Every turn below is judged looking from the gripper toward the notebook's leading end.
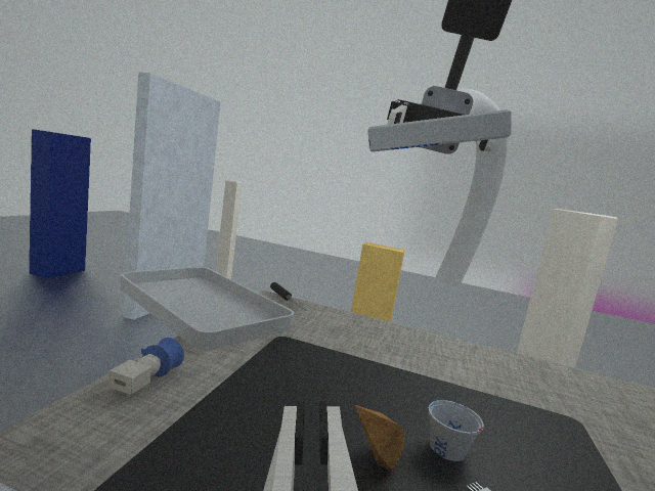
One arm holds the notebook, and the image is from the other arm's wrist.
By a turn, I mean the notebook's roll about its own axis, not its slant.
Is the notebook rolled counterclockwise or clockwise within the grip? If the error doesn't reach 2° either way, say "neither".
Clockwise
